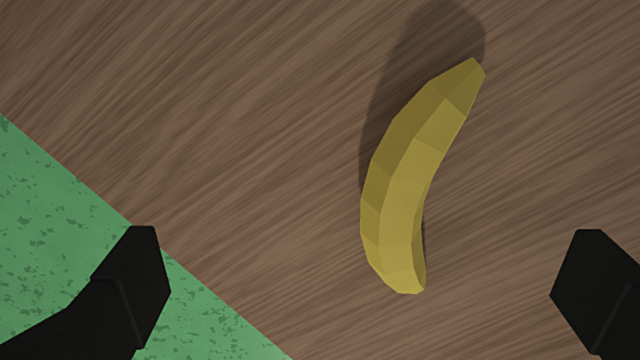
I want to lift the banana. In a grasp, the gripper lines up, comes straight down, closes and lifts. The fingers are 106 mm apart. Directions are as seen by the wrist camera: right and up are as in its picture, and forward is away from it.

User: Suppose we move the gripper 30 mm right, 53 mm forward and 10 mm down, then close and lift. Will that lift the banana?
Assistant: No.

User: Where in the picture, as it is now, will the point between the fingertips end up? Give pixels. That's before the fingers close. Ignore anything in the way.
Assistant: [420, 256]

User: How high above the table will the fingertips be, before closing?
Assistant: 38 mm
